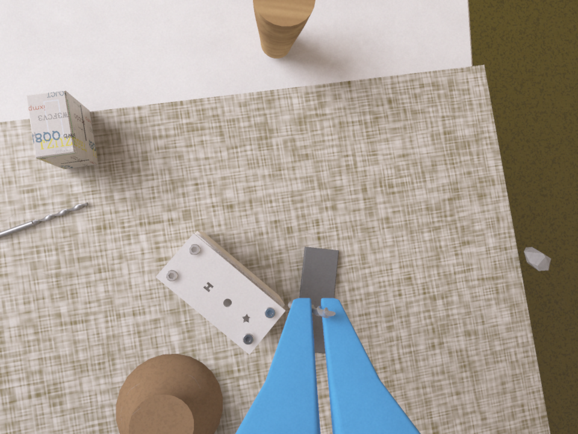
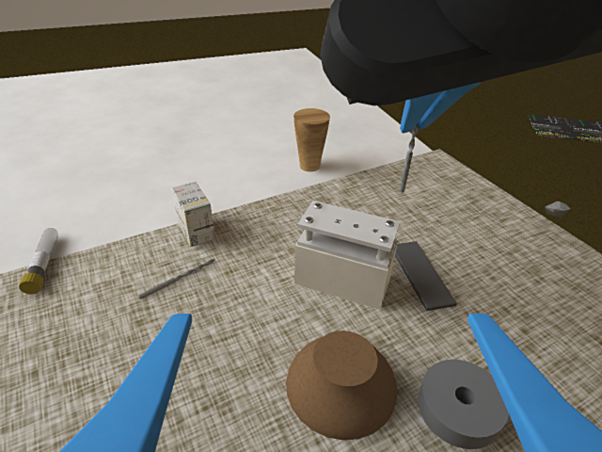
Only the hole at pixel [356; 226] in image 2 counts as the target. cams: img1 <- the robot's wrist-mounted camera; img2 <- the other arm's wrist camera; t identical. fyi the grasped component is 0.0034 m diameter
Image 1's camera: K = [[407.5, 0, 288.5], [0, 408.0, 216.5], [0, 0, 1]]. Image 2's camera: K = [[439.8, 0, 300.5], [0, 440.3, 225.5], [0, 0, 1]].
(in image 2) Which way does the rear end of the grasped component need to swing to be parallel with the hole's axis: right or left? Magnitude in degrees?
Left, 1.0°

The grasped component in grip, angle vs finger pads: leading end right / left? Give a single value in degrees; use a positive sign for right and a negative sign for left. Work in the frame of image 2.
-11.7

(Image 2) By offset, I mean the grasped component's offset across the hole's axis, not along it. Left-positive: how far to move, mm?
24 mm

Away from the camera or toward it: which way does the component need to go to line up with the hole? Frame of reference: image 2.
toward

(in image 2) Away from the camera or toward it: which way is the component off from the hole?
away

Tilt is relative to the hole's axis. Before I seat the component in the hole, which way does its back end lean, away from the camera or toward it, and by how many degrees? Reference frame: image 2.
Away from the camera, by 8.2 degrees.

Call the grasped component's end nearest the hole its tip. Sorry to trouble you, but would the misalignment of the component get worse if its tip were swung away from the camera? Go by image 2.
No
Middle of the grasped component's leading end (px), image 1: (291, 304)
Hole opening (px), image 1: (227, 302)
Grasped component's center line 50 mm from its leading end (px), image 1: (323, 312)
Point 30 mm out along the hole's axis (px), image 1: (224, 314)
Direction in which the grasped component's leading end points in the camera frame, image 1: [-0.20, 0.16, 0.97]
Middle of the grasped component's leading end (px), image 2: (401, 191)
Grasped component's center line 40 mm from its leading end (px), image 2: (415, 128)
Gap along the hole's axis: 1.9 cm
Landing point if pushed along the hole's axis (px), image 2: (396, 215)
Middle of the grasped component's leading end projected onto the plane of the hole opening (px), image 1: (287, 298)

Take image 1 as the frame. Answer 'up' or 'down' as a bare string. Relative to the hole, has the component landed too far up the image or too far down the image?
up

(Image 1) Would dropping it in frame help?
Yes
